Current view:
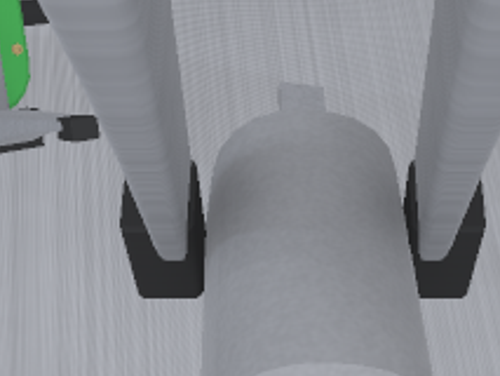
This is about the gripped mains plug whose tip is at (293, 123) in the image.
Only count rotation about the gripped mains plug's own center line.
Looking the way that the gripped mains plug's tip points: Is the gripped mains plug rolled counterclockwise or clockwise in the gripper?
Clockwise
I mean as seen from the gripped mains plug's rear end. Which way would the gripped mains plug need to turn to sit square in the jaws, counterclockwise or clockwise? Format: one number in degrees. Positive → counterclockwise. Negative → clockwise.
+9
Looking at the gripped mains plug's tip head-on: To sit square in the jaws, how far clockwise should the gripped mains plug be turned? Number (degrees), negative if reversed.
+9
